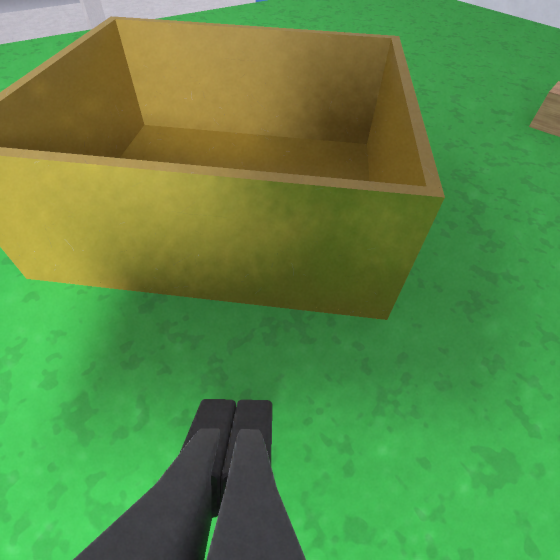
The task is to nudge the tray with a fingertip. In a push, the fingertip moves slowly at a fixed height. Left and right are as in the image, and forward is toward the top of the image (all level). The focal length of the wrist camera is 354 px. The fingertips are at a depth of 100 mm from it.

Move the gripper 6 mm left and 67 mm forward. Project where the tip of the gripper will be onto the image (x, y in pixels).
(233, 246)

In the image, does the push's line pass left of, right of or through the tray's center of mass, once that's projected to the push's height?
Through it

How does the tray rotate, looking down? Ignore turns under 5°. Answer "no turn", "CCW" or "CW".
no turn
